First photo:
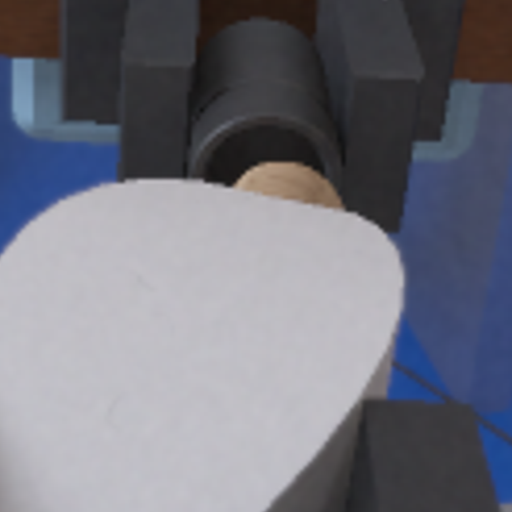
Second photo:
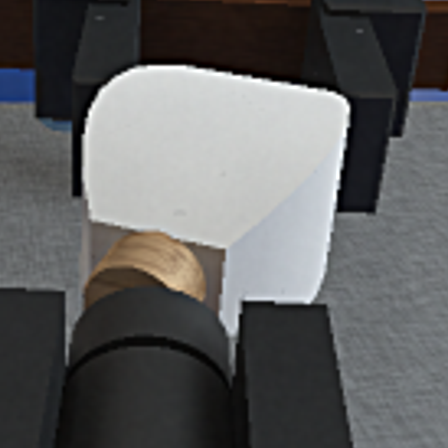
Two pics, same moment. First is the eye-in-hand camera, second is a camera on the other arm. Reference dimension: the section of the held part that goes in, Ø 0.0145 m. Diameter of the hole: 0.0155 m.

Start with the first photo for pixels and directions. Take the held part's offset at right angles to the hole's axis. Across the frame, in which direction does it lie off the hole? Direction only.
right

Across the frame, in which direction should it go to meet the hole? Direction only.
left

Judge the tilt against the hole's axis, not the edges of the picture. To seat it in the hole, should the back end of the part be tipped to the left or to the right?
right
